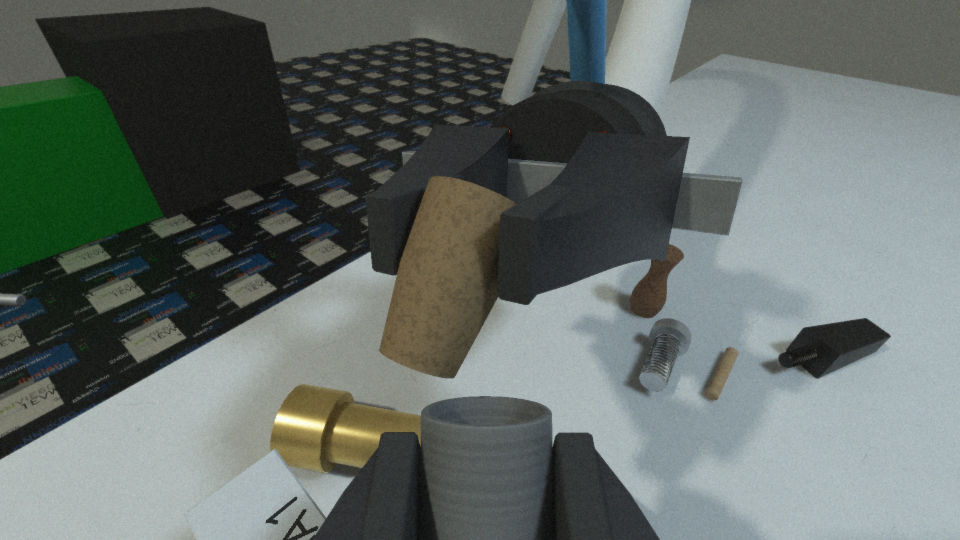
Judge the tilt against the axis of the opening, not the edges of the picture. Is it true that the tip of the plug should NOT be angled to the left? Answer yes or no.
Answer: yes
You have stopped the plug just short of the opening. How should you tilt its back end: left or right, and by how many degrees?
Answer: Left, 20°
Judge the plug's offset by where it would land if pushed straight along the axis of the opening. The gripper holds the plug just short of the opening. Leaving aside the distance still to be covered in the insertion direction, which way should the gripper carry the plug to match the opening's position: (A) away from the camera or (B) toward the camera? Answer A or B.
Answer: B
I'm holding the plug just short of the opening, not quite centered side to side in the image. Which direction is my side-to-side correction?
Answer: Rightward.
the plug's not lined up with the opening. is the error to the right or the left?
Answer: to the left
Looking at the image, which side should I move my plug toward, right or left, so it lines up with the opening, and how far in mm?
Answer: Right, 14.7 mm
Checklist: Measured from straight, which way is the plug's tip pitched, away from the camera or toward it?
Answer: The tip is pitched 2° away from the camera.
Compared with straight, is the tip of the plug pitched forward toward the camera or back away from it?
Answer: The tip is pitched back away from the camera.
